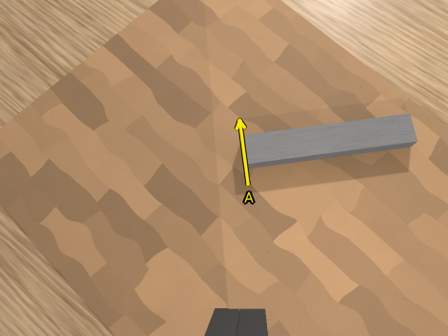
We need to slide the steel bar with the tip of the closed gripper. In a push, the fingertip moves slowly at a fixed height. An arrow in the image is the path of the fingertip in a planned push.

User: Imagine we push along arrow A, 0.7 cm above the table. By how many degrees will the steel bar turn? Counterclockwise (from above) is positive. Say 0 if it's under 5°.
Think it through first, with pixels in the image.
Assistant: The push goes from (248, 184) to (239, 120).
In the image, it goes mostly up.
The center of mass is at (326, 141).
The push's line passes left of the center of mass.
Pushing up, left of the center of mass, turns it clockwise.
Answer: -27
